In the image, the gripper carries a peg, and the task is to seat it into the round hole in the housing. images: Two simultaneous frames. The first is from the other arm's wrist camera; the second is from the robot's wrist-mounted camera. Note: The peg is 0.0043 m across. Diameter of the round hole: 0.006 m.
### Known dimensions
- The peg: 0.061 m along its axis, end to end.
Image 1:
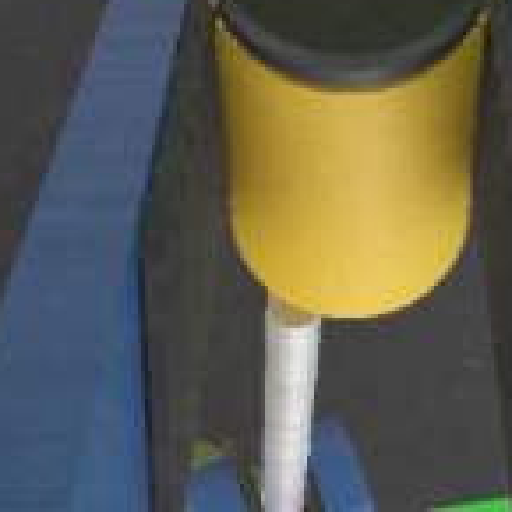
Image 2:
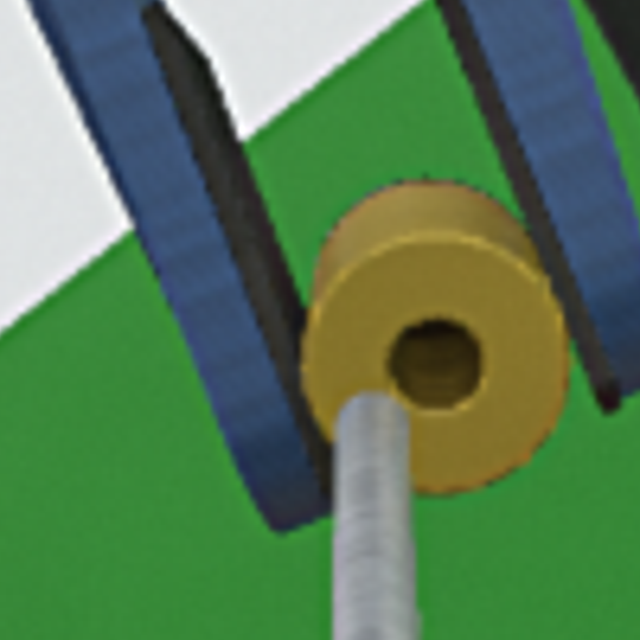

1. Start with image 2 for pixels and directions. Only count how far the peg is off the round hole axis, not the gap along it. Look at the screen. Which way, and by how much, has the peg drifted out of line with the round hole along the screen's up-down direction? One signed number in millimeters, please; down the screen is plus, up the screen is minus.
+1.2 mm
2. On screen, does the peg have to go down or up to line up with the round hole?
Up
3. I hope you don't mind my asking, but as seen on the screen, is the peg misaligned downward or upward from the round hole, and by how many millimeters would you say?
Downward, 1.2 mm
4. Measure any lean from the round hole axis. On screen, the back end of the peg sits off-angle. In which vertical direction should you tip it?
Up
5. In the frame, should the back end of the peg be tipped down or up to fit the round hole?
up
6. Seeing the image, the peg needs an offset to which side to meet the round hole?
The right
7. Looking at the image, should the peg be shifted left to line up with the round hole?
No
